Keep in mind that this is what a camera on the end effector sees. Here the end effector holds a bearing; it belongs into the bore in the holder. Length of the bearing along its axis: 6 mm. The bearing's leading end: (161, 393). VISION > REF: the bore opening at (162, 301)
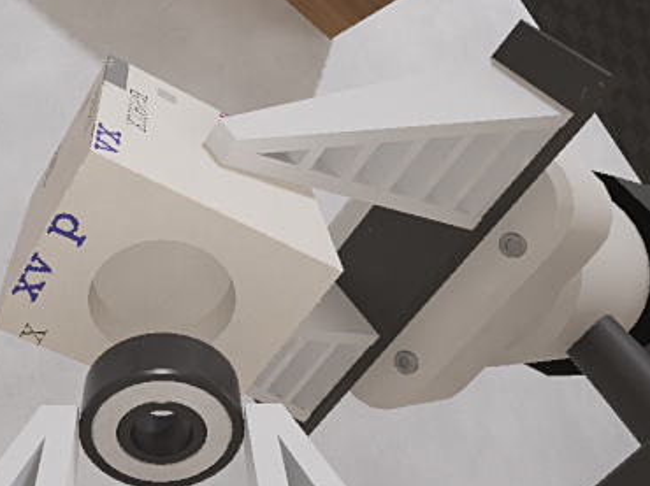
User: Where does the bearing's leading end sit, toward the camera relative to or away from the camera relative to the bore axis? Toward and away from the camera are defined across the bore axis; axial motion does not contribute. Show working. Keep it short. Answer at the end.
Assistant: Leading end at (161, 393), bore at (162, 301)
Gap along the axis ≈ 9.9 mm
Pushed straight in, it lands at (161, 337)
Its miss has a component of 35.7 px away from the camera
Scale that way ≈ 5.88 px/mm
Offset = 35.7 / 5.88 = 6.1 mm
=> Away
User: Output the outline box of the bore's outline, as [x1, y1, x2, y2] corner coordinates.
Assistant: [88, 240, 235, 357]
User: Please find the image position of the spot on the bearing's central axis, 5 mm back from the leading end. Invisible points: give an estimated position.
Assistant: (161, 426)
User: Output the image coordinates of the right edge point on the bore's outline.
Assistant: (235, 301)
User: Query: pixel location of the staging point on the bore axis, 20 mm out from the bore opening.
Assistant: (162, 423)
